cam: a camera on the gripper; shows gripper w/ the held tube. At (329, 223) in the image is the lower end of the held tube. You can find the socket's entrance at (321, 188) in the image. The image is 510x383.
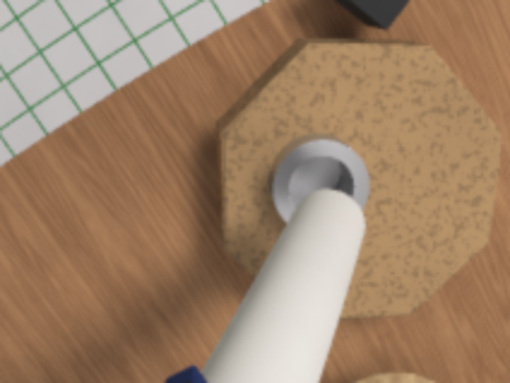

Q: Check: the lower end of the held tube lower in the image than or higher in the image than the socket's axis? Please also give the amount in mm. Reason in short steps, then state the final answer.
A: Tip at (329, 223), socket at (321, 188)
Gap along the axis ≈ 37.9 mm
Pushed straight in, it lands at (310, 193)
Its miss has a component of 5.6 px toward the bottom of the picture
Scale that way ≈ 2.22 px/mm
Offset = 5.6 / 2.22 = 2.5 mm
Answer: 2.5 mm lower

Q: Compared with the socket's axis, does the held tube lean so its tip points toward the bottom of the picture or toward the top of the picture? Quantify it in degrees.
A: 4° up

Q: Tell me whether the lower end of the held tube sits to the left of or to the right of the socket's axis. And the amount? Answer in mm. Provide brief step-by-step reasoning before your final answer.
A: Tip at (329, 223), socket at (321, 188)
Gap along the axis ≈ 37.9 mm
Pushed straight in, it lands at (310, 193)
Its miss has a component of 10.9 px to the left
Scale that way ≈ 2.26 px/mm
Offset = 10.9 / 2.26 = 4.8 mm
Answer: 4.8 mm left

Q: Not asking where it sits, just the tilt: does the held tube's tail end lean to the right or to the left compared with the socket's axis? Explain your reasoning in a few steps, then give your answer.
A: Tip at (329, 223)
50 mm back along its center line: (303, 283)
If it were straight, that would be at (362, 279)
The difference has a component of 55.5 px to the left
At about 3.1 px/mm, that's 55.5 / 3.1 = 17.9 mm
Its tail end leans asin(17.9 / 50) = 21° that way, so its tip points to the right
Answer: Left
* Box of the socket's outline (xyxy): [288, 155, 354, 220]
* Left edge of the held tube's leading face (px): (293, 218)
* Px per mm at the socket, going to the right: 2.3
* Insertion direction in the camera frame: [0.00, -0.46, 0.89]
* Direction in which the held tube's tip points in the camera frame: [0.36, -0.48, 0.80]
